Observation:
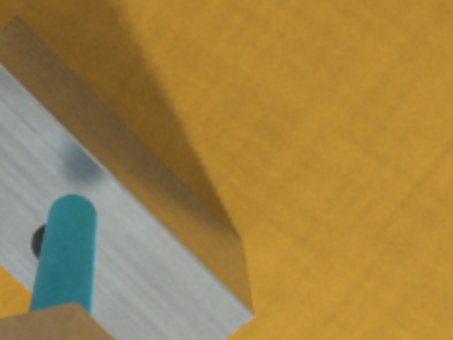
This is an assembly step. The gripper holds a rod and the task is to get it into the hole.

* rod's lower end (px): [72, 217]
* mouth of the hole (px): [55, 244]
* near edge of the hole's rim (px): [60, 223]
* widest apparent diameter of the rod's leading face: 50 px
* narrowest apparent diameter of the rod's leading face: 46 px
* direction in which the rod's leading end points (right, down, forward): [-0.04, -0.31, 0.95]
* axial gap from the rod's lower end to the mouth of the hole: 12 mm
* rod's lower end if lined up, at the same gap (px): [48, 273]
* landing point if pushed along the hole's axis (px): [78, 191]
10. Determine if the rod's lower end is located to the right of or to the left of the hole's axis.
right
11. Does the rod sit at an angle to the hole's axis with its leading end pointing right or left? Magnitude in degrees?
left, 1°
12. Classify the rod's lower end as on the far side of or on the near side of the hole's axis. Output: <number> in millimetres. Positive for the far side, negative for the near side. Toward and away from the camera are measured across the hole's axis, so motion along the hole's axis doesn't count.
-11
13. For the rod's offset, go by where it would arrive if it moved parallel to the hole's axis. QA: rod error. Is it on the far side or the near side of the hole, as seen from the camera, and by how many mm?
Near side, 11 mm
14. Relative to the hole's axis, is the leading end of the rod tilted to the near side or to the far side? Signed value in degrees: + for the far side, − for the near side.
+5
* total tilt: 5°
